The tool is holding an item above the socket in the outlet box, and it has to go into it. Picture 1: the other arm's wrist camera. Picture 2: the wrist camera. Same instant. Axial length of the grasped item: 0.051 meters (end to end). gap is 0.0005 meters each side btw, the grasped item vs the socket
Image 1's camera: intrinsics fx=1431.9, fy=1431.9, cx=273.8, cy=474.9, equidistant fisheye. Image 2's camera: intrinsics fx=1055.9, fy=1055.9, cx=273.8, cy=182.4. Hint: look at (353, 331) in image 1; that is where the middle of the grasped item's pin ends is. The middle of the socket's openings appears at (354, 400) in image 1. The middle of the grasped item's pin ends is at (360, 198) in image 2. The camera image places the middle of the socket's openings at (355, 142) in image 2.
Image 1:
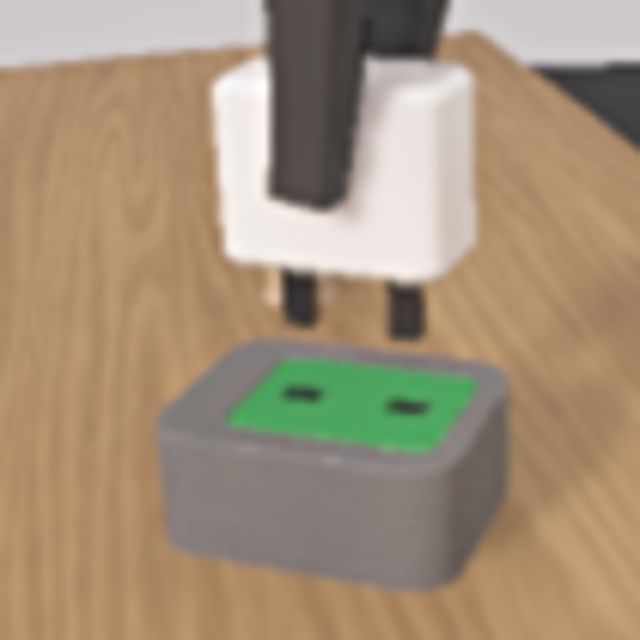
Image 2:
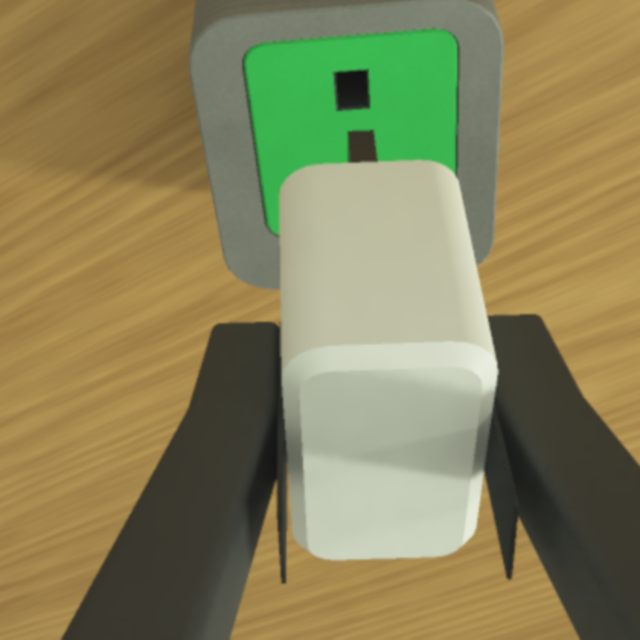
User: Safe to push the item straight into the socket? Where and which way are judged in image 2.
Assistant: No. Roll the item 3° counterclockwise, as seen from its tail end. Then guide it straight in.
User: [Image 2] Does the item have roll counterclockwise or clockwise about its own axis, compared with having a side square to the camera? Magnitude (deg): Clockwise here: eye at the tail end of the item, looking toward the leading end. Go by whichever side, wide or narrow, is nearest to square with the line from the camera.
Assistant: 5° clockwise
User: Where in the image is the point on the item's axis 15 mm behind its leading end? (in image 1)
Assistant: (350, 258)
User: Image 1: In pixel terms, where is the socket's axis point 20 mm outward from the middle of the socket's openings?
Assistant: (350, 305)
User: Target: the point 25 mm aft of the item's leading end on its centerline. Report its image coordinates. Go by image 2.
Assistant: (371, 314)
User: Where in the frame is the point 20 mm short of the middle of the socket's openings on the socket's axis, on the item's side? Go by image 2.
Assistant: (362, 222)
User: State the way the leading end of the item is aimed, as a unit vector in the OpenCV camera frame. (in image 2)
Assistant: [-0.01, -0.65, 0.76]
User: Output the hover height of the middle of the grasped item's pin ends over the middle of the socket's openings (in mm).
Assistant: 15
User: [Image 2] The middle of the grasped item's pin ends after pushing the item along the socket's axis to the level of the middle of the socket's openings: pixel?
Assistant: (355, 141)
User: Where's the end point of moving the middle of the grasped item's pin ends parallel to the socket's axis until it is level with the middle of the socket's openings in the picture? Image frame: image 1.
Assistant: (355, 400)
